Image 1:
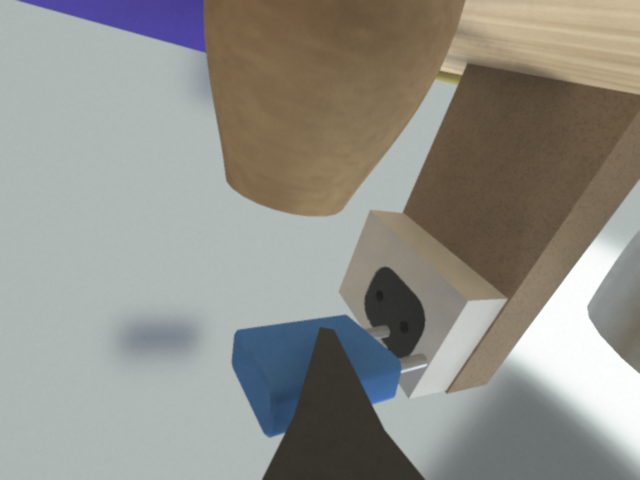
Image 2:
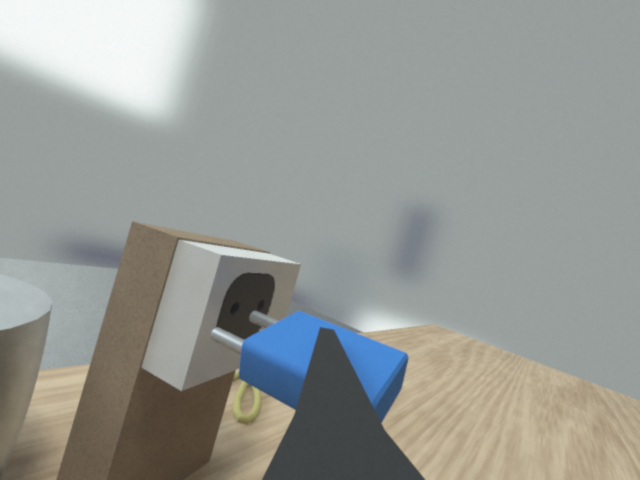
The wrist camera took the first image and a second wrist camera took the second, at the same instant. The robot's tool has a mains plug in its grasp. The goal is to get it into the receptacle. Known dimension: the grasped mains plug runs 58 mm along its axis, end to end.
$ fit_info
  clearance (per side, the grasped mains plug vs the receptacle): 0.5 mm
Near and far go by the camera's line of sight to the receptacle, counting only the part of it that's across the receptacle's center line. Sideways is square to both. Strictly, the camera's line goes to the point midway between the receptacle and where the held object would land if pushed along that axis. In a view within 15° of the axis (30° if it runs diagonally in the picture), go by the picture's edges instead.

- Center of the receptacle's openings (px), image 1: (391, 310)
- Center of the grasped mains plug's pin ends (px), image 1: (404, 344)
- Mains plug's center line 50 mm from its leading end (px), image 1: (275, 372)
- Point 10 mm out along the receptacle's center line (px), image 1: (371, 312)
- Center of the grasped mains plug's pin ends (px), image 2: (234, 323)
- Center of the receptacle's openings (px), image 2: (248, 307)
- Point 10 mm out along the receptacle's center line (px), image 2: (268, 315)
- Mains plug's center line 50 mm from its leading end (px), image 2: (363, 383)
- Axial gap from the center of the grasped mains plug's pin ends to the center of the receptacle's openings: 8.3 mm
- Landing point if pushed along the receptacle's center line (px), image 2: (216, 315)
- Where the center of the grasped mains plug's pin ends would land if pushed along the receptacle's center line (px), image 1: (421, 342)
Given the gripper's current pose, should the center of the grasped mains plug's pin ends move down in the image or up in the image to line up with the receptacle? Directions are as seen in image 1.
Up
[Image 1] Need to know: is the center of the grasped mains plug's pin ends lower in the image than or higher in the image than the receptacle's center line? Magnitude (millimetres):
Lower, 12.9 mm
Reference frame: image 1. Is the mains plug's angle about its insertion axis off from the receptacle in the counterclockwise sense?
Yes.
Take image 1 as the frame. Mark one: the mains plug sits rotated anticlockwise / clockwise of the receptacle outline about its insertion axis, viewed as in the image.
anticlockwise
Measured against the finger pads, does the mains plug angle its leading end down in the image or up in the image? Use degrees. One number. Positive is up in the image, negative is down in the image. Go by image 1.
3
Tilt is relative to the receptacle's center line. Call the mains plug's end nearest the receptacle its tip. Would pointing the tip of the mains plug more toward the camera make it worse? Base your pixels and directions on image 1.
No
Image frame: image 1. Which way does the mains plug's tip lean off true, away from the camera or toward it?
Away
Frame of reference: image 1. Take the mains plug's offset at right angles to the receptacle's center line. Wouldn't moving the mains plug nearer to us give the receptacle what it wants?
No
